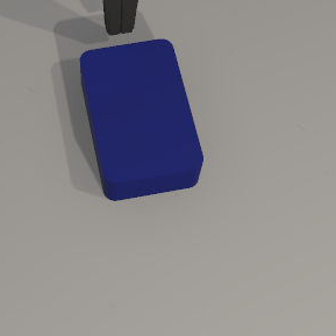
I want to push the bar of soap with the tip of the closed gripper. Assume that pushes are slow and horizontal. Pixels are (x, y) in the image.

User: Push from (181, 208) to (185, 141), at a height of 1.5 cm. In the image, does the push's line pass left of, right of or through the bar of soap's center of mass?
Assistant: Right of it

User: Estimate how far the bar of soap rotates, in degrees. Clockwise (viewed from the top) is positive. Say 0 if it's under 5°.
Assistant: -15
